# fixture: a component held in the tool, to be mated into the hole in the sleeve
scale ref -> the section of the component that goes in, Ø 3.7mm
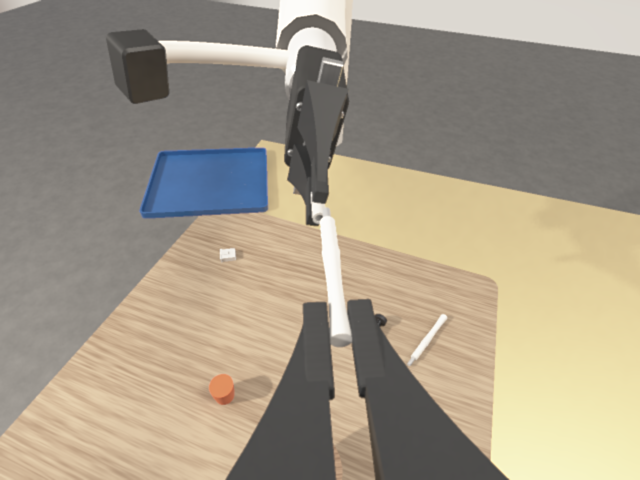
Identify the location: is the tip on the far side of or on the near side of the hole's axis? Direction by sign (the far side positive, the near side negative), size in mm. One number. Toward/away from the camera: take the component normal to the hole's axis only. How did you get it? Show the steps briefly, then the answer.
Tip at (326, 210), hole at (319, 218)
Gap along the axis ≈ 3.8 mm
Pushed straight in, it lands at (325, 205)
Its miss has a component of 11.7 px to the near side
Scale that way ≈ 1.64 px/mm
Offset = 11.7 / 1.64 = 7.1 mm
Answer: -7.1

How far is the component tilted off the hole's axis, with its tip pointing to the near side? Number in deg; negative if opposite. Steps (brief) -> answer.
Tip at (326, 210)
50 mm back along its center line: (334, 284)
If it were straight, that would be at (335, 286)
The difference has a component of 2.6 px to the near side
At about 1.81 px/mm, that's 2.6 / 1.81 = 1.4 mm
Its tail end leans asin(1.4 / 50) = 2° that way, so its tip points to the far side
Answer: -2

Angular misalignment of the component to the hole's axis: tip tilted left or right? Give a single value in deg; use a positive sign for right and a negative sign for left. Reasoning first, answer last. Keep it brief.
Tip at (326, 210)
50 mm back along its center line: (334, 284)
If it were straight, that would be at (335, 286)
The difference has a component of 0.4 px left
At about 2.64 px/mm, that's 0.4 / 2.64 = 0.2 mm
Its tail end leans asin(0.2 / 50) = 0° that way
Answer: 0

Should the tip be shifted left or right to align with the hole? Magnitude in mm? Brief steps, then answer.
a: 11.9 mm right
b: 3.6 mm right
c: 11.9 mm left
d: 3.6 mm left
Tip at (326, 210), hole at (319, 218)
Gap along the axis ≈ 3.8 mm
Pushed straight in, it lands at (325, 205)
Its miss has a component of 7.2 px right
Scale that way ≈ 2.01 px/mm
Offset = 7.2 / 2.01 = 3.6 mm
Answer: d

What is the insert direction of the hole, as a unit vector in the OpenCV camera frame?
[-0.06, -0.64, 0.76]

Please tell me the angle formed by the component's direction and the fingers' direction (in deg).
2

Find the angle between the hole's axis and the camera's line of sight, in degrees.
37

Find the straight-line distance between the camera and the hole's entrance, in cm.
18.8 cm

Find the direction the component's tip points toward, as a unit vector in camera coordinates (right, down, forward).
[-0.05, -0.62, 0.78]

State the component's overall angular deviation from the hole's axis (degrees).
2
